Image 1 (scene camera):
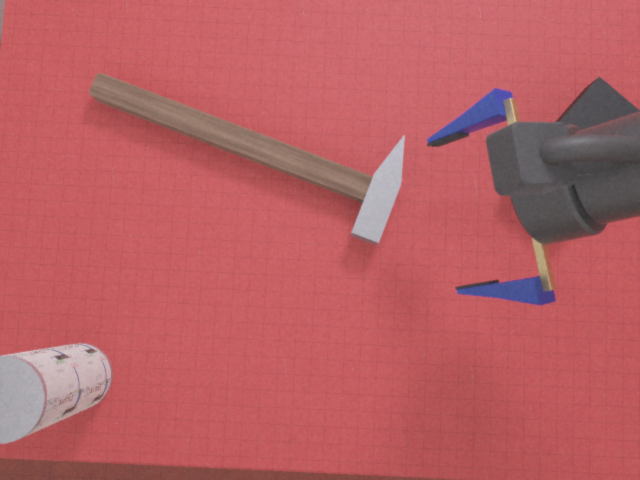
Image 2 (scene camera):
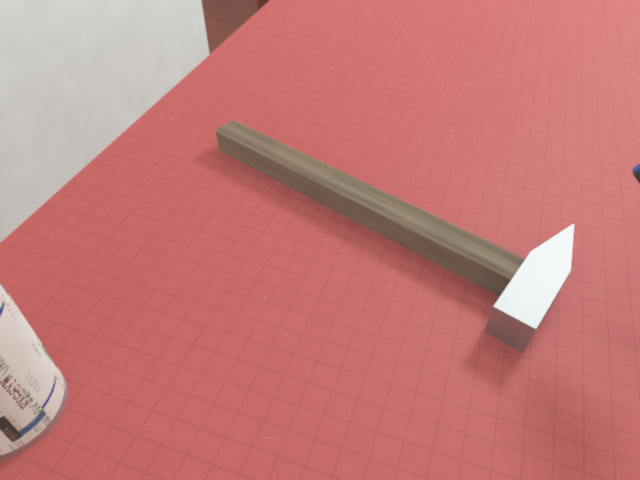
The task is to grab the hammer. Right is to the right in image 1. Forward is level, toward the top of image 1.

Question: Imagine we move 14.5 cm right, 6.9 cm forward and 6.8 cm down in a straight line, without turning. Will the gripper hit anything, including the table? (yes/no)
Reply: yes
